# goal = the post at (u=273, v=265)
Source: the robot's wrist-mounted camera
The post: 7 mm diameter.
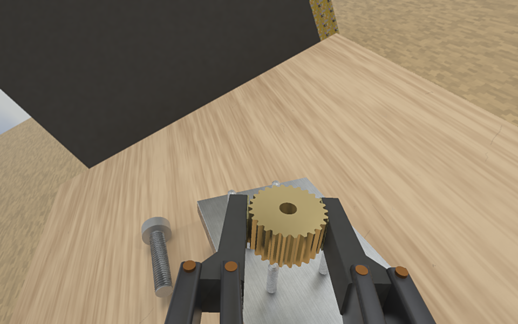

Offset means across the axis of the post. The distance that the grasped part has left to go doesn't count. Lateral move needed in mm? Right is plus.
-4.0 mm

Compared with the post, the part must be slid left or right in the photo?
Left

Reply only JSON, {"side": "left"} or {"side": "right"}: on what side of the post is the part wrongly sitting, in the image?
{"side": "right"}

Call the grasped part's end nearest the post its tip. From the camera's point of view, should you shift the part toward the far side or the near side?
The far side
